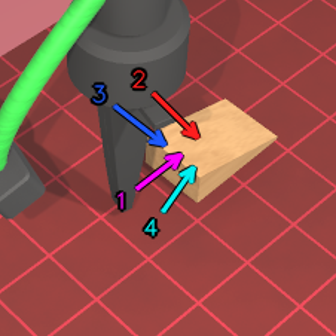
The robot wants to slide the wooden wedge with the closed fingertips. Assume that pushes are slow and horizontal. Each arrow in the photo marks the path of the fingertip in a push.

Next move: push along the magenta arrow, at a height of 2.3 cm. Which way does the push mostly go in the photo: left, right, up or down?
right

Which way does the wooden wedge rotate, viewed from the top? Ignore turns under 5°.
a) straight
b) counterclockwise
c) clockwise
a
